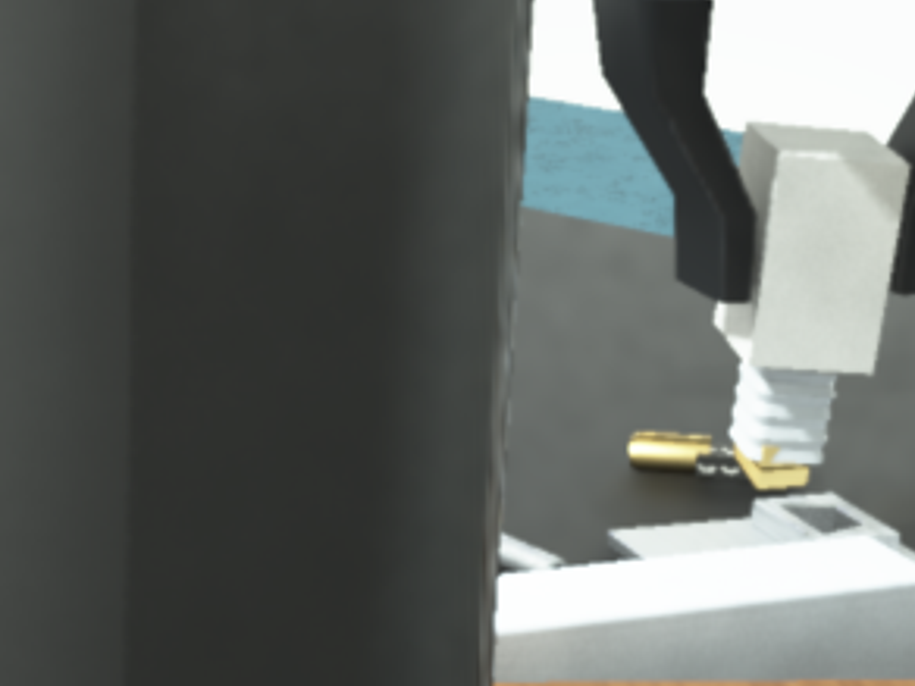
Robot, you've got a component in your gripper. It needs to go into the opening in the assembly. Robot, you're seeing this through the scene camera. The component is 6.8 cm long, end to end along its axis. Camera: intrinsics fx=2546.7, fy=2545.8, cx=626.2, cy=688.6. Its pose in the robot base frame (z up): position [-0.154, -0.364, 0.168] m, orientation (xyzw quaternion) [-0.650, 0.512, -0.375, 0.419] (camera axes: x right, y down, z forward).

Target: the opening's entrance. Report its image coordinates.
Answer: (825, 516)

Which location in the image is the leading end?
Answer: (771, 473)

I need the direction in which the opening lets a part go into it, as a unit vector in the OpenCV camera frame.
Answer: [-0.06, 0.93, 0.37]

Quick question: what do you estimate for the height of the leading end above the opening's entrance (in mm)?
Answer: 11.0 mm

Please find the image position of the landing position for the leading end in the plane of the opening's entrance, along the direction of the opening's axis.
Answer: (767, 525)

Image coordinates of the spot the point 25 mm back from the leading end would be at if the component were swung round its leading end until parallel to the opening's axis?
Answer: (781, 352)

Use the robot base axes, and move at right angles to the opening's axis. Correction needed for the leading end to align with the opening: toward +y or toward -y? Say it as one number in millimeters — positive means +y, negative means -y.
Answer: -10.7

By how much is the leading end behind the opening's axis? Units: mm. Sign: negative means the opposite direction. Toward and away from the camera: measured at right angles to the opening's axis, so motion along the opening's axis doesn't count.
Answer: -9.3

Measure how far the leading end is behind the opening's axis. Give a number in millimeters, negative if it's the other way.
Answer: -9.3

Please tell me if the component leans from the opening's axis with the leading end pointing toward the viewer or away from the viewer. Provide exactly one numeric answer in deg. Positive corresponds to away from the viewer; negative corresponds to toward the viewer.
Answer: 2.5

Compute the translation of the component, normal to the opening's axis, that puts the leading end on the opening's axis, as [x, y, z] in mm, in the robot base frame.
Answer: [10.5, -10.7, 0.0]

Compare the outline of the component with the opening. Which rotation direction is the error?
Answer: Clockwise

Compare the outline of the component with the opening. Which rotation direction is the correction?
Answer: Counterclockwise

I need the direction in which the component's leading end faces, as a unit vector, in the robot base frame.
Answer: [0.03, 0.08, -1.00]

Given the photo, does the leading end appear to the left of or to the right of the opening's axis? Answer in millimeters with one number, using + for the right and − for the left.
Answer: -11.8

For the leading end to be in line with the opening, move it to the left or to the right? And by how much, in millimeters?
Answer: right, 11.8 mm

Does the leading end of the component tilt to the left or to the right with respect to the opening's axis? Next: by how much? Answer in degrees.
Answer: left, 4.5 deg

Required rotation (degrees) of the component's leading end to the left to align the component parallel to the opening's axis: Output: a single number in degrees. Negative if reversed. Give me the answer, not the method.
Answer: -4.5
